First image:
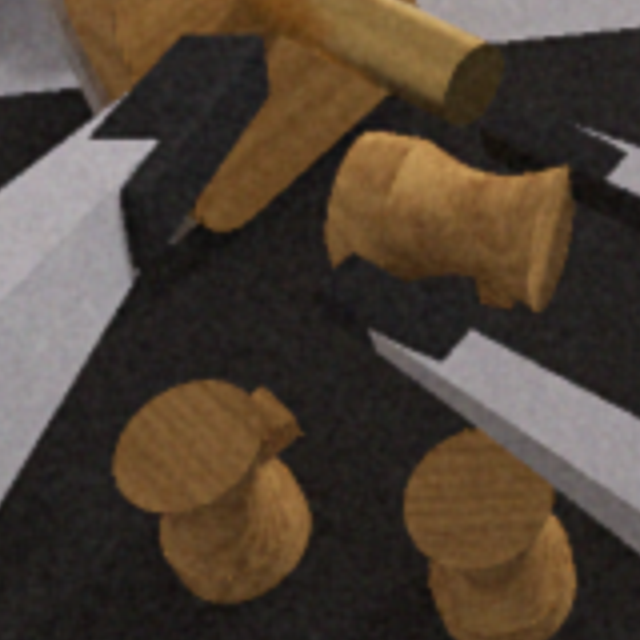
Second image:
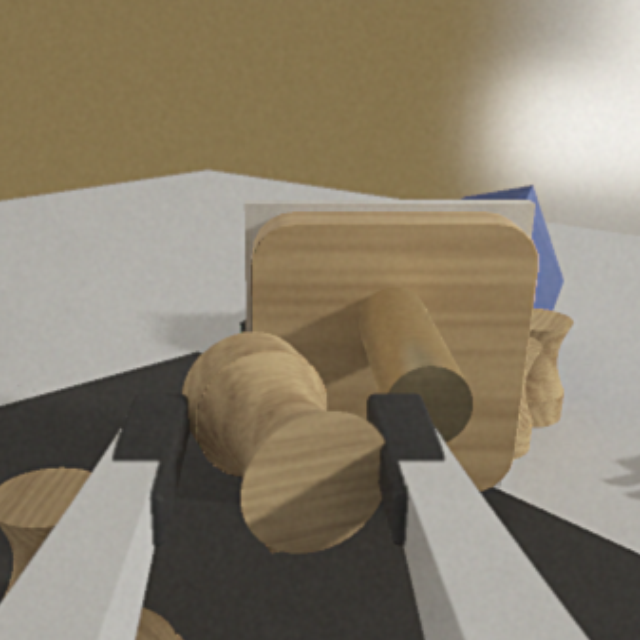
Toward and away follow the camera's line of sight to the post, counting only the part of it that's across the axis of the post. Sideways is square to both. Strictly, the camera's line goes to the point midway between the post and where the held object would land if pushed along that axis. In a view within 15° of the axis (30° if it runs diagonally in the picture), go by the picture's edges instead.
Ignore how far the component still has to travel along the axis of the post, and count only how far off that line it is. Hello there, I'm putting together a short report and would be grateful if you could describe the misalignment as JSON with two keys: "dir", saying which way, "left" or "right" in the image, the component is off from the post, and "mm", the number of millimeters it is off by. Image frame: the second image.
{"dir": "left", "mm": 30.9}
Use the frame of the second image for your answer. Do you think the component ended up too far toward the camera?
Yes
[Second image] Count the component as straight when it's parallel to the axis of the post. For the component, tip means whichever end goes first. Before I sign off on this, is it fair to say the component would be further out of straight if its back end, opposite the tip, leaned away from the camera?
Yes
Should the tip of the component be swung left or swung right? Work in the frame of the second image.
It should be swung right.
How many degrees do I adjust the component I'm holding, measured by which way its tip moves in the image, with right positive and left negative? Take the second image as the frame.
19°
